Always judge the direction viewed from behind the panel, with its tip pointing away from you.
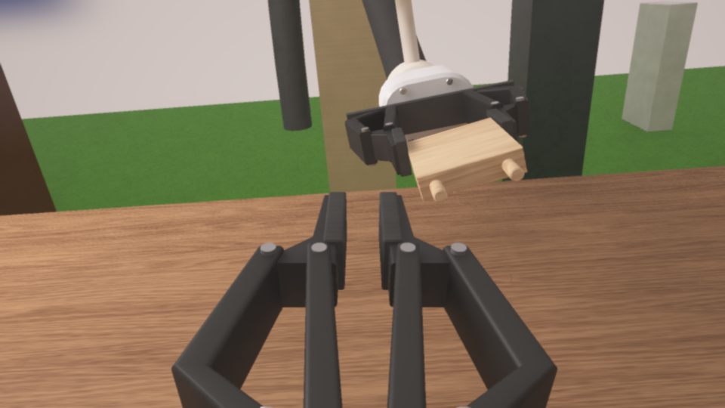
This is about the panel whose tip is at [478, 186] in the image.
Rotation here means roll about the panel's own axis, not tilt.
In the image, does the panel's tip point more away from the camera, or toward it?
Toward
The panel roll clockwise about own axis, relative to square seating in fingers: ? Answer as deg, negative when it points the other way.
5.9
